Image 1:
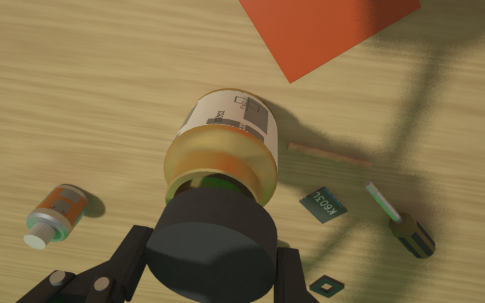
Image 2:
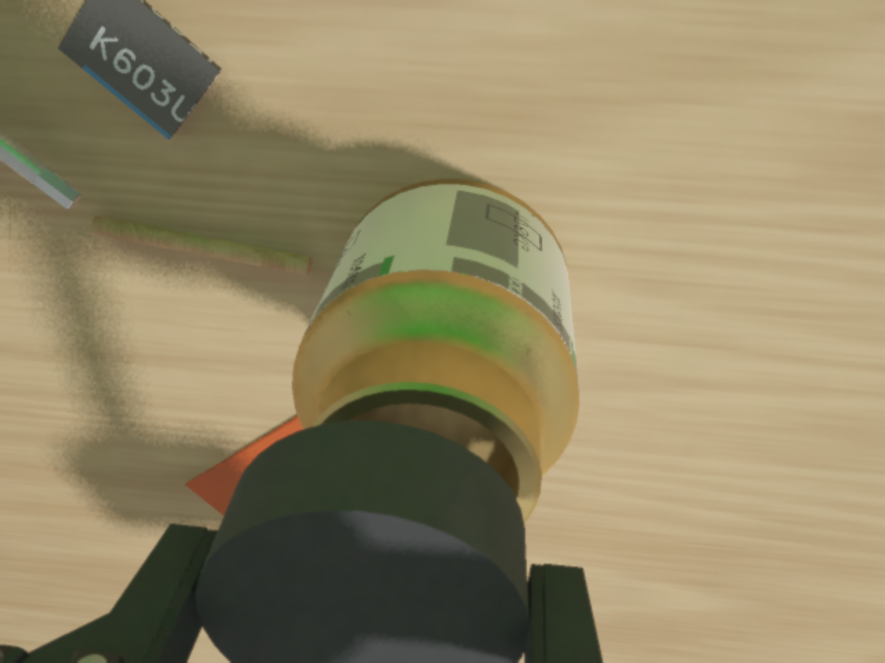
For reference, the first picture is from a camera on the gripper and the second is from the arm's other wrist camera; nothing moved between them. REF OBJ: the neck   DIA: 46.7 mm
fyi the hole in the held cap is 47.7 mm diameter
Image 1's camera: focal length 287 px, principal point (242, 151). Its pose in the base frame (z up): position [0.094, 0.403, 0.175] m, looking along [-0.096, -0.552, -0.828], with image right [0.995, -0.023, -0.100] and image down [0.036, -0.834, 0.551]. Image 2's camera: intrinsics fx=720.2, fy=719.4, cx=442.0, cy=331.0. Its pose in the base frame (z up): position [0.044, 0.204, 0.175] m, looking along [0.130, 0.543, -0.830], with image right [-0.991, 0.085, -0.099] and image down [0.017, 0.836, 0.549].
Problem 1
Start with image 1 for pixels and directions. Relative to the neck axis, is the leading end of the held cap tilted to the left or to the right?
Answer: right
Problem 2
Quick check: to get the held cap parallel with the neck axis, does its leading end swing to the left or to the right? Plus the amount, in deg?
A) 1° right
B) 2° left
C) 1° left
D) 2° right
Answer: B
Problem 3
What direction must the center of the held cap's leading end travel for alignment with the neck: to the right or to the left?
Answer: left
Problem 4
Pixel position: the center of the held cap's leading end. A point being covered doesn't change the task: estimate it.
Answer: (218, 231)
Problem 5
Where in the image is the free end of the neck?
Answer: (211, 208)
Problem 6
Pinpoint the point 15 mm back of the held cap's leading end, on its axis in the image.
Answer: (211, 260)
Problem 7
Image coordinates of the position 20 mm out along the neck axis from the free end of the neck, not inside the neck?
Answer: (202, 241)
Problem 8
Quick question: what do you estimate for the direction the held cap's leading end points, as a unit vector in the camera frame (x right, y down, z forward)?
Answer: [0.14, -0.54, 0.83]
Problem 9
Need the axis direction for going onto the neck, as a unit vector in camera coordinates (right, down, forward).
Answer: [0.10, -0.55, 0.83]
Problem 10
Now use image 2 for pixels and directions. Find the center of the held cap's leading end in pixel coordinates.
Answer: (378, 530)
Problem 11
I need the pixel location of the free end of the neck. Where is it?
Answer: (419, 480)
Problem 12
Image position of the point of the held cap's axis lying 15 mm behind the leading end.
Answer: (365, 603)
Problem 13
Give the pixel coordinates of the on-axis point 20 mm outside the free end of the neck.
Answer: (405, 565)
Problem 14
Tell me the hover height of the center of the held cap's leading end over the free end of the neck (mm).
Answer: 13 mm
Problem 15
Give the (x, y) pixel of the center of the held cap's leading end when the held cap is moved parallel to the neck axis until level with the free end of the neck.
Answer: (390, 477)
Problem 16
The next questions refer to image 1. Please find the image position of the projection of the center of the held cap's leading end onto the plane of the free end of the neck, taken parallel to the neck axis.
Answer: (223, 210)
